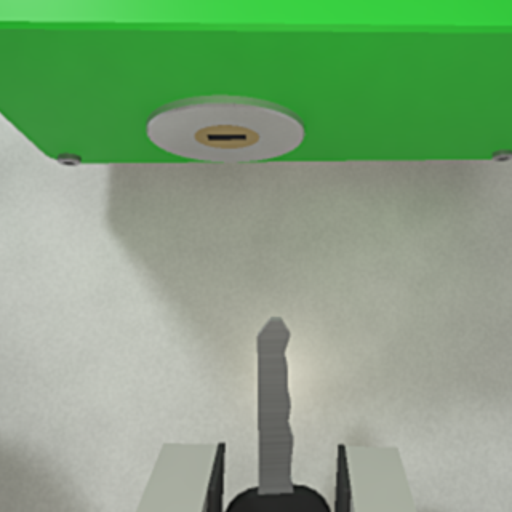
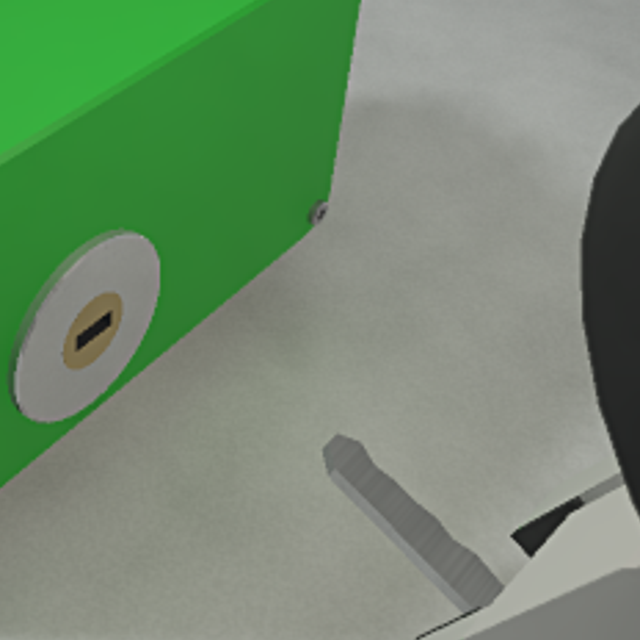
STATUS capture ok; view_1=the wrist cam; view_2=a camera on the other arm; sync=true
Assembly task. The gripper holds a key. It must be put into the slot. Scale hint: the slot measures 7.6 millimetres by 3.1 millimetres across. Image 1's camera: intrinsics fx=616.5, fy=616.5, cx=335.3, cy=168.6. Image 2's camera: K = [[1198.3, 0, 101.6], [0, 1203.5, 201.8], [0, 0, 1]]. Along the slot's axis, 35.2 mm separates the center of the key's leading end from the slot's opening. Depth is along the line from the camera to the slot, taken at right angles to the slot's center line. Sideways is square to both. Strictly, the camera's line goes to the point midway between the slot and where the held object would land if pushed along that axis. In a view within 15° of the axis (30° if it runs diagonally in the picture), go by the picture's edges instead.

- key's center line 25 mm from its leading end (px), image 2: (469, 583)
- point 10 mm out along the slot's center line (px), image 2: (145, 365)
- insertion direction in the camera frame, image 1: [-0.04, -0.95, 0.32]
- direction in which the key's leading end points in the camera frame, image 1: [0.00, -1.00, -0.05]
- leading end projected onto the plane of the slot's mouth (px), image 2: (134, 317)
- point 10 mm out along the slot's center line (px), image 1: (226, 185)
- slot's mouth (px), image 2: (93, 331)
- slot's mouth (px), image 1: (227, 137)
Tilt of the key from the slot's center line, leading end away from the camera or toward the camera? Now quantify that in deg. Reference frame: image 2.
toward, 17.3°
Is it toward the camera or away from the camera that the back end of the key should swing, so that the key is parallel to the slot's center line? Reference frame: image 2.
toward
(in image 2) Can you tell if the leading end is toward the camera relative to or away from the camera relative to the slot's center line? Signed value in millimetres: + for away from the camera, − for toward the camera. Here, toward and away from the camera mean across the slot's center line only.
8.6
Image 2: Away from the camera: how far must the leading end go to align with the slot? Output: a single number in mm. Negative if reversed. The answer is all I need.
-8.6
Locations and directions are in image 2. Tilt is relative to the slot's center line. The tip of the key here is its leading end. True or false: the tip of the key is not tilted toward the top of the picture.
False
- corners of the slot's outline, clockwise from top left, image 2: (75, 337), (111, 309), (110, 325), (75, 352)
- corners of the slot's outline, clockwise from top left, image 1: (206, 134), (245, 134), (246, 140), (208, 140)
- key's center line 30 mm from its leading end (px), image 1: (276, 474)
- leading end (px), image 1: (275, 318)
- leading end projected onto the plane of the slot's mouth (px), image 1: (274, 143)
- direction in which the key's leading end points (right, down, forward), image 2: [-0.68, -0.68, 0.26]
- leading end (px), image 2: (329, 441)
